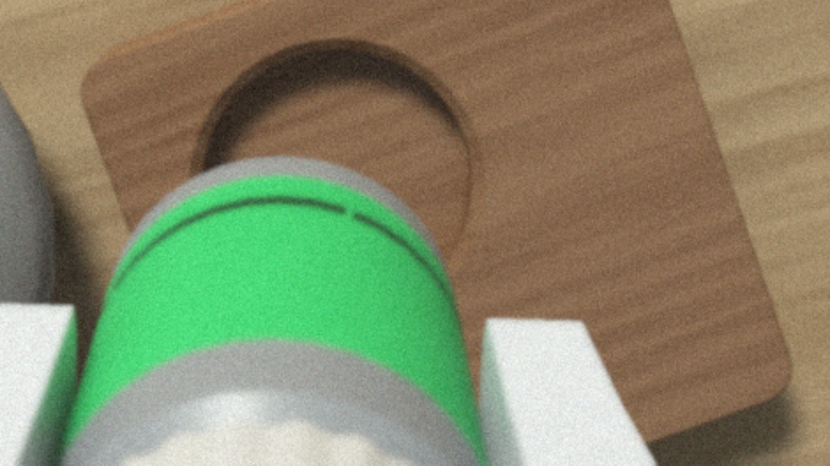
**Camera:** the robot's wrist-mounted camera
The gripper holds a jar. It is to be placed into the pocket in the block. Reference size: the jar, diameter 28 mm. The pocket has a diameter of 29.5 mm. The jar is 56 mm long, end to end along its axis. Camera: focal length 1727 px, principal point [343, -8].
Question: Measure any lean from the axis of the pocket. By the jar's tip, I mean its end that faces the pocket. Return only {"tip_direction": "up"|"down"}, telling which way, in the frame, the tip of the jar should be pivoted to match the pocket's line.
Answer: {"tip_direction": "down"}
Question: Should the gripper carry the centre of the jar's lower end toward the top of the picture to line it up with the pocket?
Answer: yes
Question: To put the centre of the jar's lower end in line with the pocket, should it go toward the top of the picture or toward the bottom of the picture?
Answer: up
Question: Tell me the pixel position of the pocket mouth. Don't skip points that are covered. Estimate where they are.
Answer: [337, 186]
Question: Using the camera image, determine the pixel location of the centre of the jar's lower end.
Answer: [282, 312]
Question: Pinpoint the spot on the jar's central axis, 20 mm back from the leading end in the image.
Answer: [276, 431]
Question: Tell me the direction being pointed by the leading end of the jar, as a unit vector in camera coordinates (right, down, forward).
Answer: [-0.02, -0.24, 0.97]
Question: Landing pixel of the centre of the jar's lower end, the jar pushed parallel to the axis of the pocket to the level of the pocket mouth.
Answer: [286, 199]
